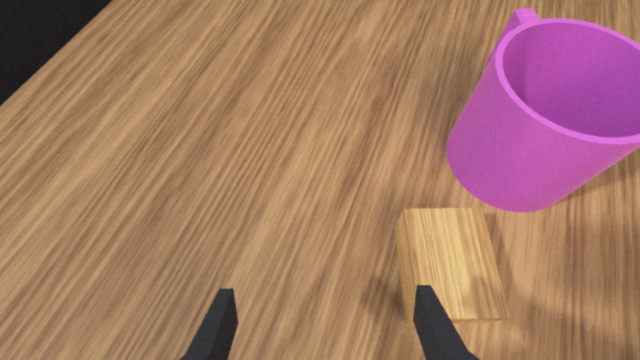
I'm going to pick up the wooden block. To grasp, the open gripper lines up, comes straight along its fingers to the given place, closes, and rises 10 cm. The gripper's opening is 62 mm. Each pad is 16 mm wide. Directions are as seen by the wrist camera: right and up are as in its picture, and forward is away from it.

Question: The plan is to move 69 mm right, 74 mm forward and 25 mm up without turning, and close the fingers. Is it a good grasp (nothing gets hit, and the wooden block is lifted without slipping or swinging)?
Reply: Yes.

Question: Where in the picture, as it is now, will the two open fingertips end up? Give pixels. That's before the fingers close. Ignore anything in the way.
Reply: (390, 213) and (499, 211)

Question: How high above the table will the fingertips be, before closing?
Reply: 26 mm

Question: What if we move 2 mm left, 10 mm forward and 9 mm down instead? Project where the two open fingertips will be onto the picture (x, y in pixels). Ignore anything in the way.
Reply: (238, 320) and (402, 317)

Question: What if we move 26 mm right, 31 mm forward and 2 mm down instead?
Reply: (312, 283) and (454, 281)

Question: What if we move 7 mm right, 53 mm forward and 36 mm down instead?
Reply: (277, 337) and (399, 335)
